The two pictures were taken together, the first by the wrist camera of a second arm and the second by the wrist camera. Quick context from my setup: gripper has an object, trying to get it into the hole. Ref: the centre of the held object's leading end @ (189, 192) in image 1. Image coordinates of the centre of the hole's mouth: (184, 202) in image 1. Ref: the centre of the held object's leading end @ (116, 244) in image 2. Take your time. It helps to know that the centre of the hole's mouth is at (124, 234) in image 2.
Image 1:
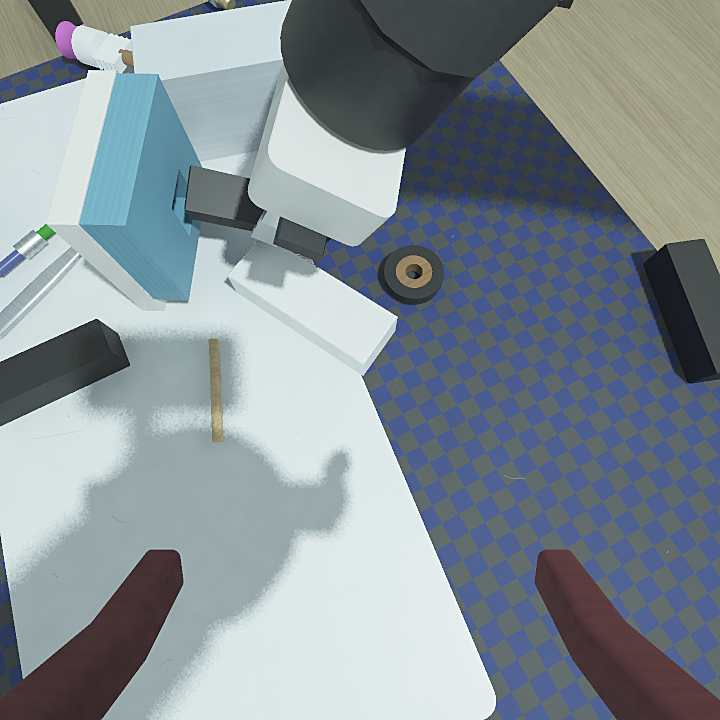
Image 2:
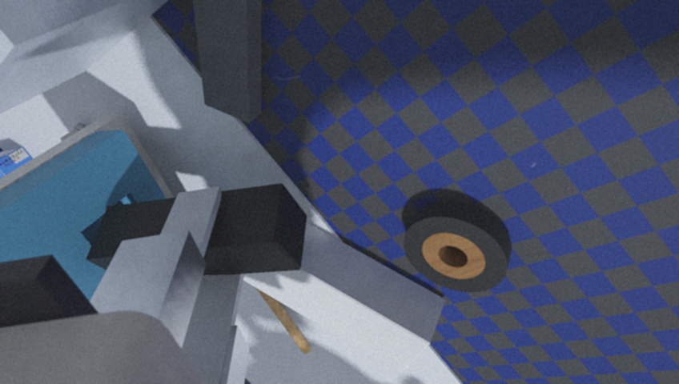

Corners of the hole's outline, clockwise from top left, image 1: (179, 167), (195, 197), (189, 235), (172, 208)
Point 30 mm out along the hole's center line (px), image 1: (238, 203)
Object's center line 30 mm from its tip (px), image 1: (246, 205)
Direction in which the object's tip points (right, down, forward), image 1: [-0.96, -0.14, -0.25]
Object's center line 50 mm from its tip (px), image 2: (224, 234)
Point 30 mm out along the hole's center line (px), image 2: (170, 241)
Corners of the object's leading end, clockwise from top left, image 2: (106, 209), (142, 233), (126, 279), (86, 258)
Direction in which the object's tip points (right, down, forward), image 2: [-0.95, 0.12, 0.29]
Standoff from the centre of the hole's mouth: 5 mm
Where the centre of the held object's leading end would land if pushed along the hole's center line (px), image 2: (109, 243)
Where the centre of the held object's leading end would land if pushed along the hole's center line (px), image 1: (180, 192)
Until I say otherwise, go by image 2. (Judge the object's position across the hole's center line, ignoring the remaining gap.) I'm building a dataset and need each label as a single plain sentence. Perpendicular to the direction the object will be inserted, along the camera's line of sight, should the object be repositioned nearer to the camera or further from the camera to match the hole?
It should be repositioned further from the camera.
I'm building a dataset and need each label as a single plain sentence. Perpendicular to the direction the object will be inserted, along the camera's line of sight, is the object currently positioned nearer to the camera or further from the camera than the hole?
It is positioned nearer to the camera.
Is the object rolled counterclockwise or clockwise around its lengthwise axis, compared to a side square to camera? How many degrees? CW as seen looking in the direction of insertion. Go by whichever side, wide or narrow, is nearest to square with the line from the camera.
Clockwise, 30°
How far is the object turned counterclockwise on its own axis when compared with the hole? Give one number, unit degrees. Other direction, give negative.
21
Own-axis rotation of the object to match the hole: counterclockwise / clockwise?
Clockwise
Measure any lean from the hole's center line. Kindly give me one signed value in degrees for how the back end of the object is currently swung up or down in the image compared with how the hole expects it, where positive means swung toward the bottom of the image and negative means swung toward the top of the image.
-12°
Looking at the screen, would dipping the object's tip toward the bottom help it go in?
No
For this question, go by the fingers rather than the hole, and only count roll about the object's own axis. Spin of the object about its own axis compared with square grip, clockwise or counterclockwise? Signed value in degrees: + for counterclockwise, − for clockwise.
20
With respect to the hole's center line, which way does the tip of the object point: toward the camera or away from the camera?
Toward
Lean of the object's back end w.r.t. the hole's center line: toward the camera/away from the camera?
Away
